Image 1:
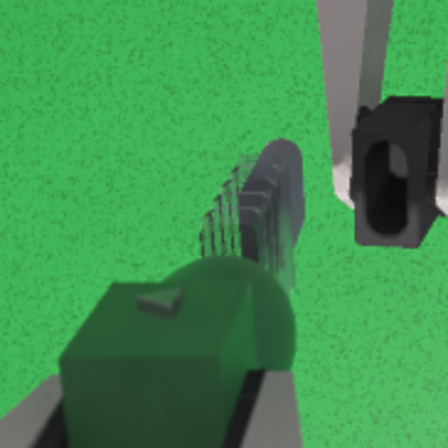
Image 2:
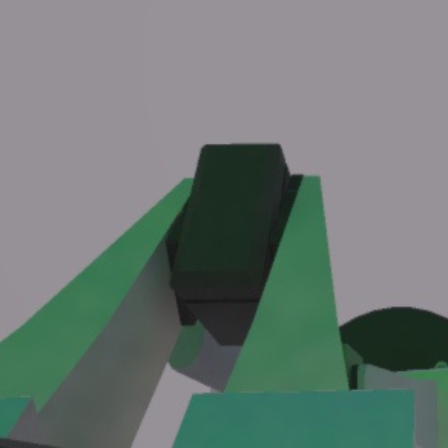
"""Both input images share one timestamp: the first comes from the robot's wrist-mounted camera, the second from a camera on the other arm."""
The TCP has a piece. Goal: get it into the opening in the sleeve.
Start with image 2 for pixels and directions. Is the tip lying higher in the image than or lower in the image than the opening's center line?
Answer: lower

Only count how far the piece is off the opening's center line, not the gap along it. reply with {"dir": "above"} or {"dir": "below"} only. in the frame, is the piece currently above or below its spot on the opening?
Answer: {"dir": "below"}

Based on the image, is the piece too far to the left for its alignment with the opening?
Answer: Yes

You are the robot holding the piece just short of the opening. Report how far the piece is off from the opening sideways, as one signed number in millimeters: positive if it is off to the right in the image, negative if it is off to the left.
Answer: -13.0 mm

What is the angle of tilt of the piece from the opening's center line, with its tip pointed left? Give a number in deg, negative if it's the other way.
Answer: 11

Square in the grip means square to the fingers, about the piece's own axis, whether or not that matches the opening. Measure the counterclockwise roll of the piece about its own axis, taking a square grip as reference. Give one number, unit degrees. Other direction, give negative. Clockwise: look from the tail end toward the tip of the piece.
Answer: 0
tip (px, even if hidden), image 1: x=284, y=184
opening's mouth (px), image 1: x=385, y=189
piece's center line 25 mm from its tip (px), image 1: x=256, y=248
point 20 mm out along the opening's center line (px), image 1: x=349, y=234
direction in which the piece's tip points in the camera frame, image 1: [-0.01, -0.29, 0.96]
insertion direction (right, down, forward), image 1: [0.19, -0.27, 0.95]
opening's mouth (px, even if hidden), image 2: x=265, y=279
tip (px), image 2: x=189, y=320
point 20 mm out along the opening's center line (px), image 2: x=287, y=322
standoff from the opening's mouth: 8.8 mm
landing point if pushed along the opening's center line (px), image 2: x=172, y=301
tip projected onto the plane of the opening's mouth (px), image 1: x=303, y=166

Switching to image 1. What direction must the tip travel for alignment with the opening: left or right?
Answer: right
